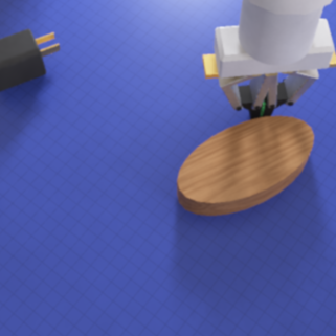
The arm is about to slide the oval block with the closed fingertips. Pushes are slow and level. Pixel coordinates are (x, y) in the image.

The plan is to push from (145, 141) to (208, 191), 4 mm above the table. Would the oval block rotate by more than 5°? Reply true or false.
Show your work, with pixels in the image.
In the image, it goes mostly right.
The center of mass is at (245, 165). Projected to the push's height, it's at (244, 169).
The push's line passes below the center of mass.
Pushing right, below the center of mass, turns it counterclockwise.
Answer: true
